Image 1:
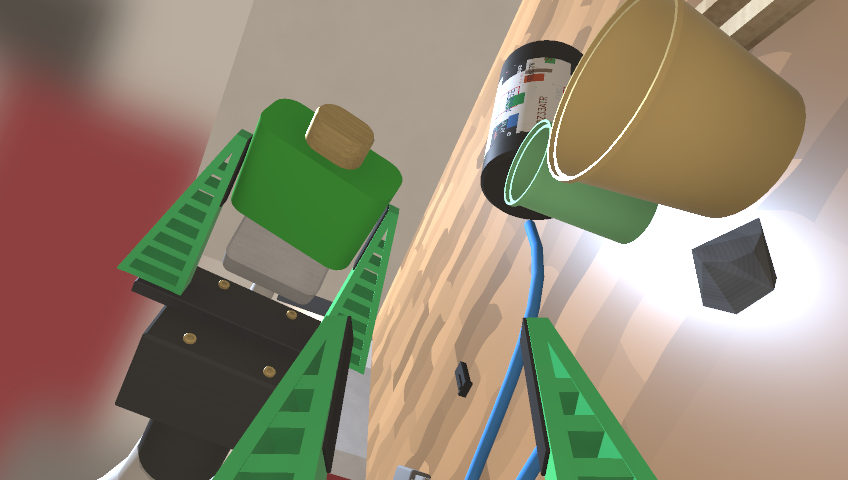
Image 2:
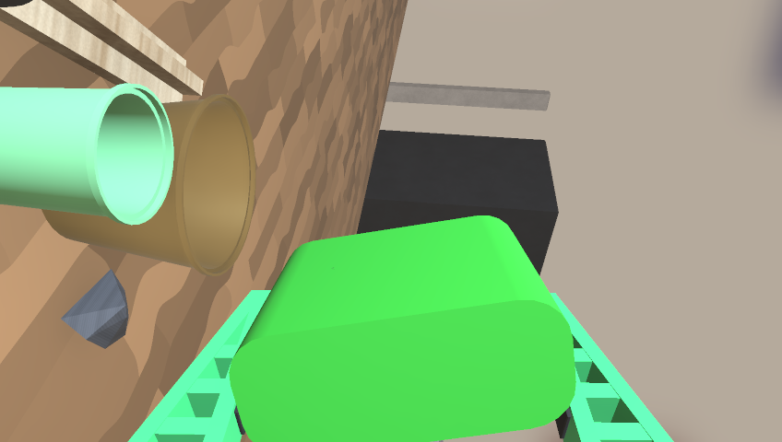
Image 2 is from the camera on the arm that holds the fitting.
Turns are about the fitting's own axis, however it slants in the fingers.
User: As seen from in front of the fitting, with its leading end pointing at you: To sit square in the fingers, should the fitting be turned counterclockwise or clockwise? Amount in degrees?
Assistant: Counterclockwise, 9.7°
